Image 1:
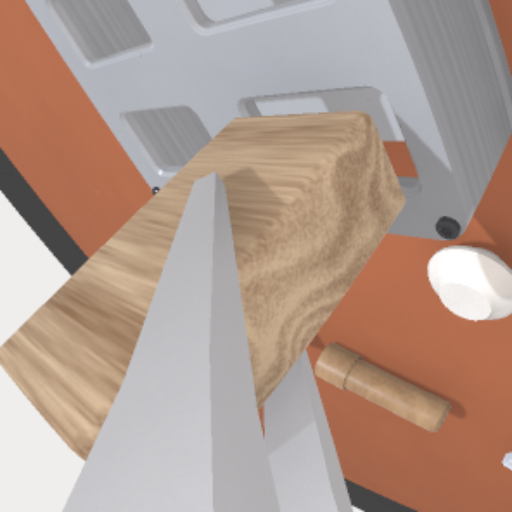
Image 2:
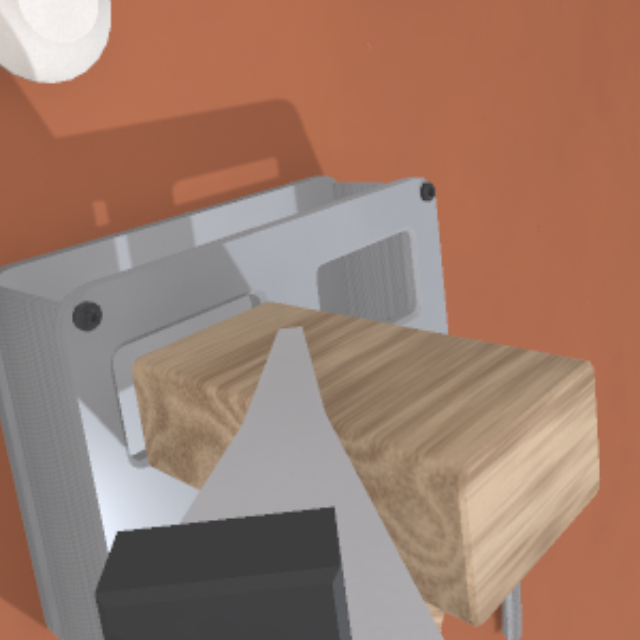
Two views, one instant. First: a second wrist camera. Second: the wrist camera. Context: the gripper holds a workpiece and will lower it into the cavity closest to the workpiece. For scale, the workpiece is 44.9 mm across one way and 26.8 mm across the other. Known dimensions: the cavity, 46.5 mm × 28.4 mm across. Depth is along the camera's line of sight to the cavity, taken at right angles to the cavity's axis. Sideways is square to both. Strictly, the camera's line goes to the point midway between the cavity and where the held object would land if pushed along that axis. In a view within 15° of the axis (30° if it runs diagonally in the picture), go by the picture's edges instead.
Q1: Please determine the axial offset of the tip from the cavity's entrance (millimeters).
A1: 5 mm
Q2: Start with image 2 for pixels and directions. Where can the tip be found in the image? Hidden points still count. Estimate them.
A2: [214, 378]
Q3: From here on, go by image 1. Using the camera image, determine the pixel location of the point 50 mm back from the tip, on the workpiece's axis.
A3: [182, 309]
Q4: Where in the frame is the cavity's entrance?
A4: [323, 144]
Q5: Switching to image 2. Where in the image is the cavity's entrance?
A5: [203, 373]
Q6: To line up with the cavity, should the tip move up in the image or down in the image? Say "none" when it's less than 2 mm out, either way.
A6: none
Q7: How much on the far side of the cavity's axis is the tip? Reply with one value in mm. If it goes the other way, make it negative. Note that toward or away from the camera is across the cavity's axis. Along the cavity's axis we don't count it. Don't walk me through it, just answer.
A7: -1
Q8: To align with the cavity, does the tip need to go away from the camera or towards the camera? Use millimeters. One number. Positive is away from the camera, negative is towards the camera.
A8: 1
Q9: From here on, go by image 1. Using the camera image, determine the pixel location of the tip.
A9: [315, 157]
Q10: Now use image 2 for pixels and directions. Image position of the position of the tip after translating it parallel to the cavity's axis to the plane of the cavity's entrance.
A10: [200, 374]
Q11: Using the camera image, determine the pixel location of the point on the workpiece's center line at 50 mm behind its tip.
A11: [377, 430]
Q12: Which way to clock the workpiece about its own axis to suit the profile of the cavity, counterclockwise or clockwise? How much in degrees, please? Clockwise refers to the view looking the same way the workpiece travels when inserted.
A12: 0°
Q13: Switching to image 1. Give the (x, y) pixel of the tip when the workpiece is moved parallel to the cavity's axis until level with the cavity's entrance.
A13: [326, 144]
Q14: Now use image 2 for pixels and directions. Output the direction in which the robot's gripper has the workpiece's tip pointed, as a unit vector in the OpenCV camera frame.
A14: [-0.70, -0.05, 0.71]
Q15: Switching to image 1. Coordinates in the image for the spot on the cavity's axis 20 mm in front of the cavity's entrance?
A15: [279, 196]
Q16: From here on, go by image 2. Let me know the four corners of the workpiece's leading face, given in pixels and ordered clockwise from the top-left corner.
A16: [131, 362], [271, 301], [283, 392], [150, 466]
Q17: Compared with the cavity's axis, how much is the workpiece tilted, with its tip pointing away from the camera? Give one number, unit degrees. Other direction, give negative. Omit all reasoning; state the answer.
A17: 0
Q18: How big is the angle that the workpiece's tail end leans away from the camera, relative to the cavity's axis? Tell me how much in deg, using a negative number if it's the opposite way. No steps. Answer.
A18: 0
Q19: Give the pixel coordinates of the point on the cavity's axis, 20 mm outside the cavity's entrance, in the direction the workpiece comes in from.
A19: [257, 390]
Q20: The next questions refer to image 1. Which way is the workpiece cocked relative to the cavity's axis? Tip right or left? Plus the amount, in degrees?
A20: 0°
